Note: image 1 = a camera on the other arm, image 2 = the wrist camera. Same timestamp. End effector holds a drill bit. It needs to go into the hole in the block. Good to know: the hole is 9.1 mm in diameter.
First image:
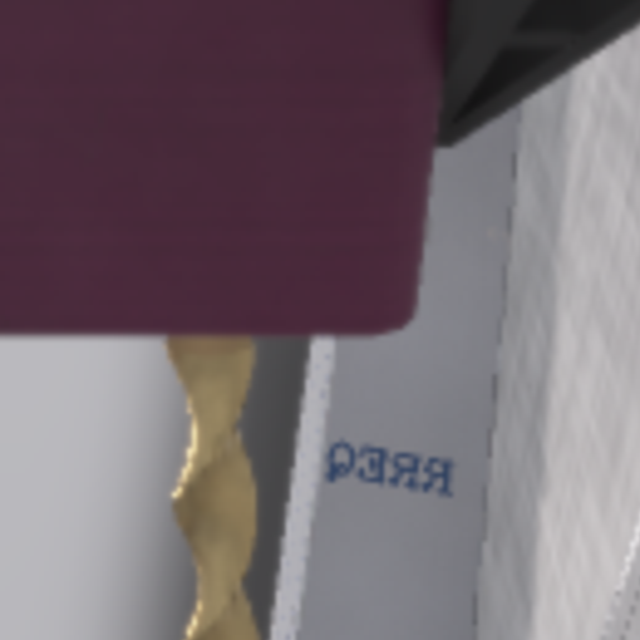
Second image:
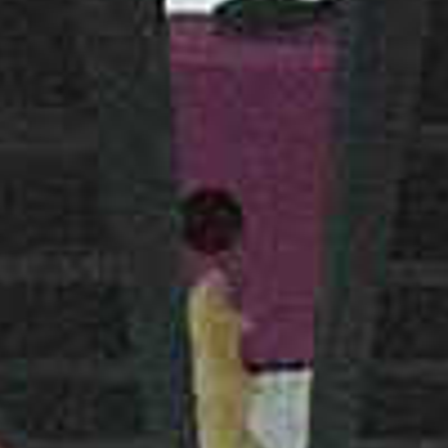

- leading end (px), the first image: [208, 343]
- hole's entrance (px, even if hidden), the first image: [144, 189]
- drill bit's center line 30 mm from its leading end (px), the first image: [217, 593]
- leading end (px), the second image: [215, 298]
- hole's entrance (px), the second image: [211, 221]
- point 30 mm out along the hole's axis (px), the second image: [205, 285]
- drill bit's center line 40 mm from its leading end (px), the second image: [231, 427]
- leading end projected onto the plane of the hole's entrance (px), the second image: [217, 263]
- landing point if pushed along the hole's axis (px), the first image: [213, 195]

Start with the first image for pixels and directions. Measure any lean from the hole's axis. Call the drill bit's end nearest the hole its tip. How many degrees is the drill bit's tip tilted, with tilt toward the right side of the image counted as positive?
-3°

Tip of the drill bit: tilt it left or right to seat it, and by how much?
Right by 3°

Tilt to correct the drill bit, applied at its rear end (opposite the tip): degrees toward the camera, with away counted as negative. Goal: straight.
-3°

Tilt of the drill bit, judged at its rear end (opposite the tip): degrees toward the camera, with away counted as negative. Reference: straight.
3°

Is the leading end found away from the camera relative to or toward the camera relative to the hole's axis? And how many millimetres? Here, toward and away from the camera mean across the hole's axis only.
toward, 0.6 mm

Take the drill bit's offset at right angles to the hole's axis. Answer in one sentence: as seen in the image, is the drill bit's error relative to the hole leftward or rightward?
Its error is rightward.
